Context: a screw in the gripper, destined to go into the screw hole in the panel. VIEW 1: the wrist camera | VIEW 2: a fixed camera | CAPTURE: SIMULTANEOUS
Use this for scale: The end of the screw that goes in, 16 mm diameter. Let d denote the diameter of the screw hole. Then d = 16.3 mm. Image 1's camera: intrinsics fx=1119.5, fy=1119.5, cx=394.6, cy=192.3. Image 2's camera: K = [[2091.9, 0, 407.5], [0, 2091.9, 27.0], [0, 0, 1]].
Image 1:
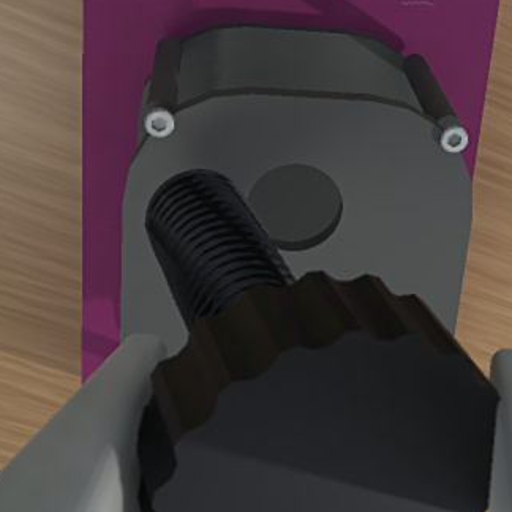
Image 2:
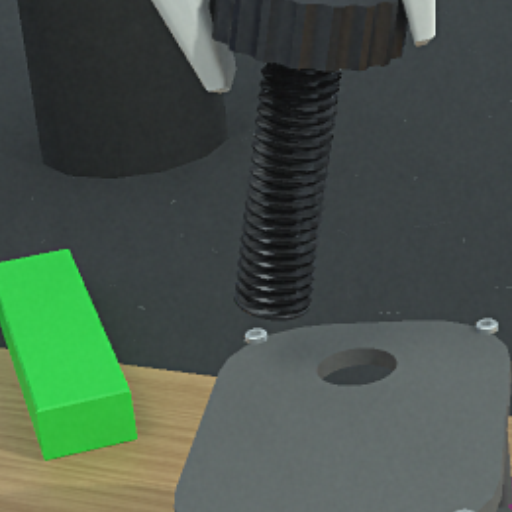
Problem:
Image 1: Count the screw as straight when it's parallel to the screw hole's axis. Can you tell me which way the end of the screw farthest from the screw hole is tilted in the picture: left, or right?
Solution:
Right
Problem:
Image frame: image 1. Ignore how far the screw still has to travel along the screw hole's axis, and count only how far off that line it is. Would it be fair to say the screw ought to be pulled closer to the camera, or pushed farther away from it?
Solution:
pushed
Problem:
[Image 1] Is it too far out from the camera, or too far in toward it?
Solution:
Too far in toward the camera, 5.9 mm.
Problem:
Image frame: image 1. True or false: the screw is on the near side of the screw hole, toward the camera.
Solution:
True
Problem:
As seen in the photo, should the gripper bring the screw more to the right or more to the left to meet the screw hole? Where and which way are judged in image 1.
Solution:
It should bring it more to the right.
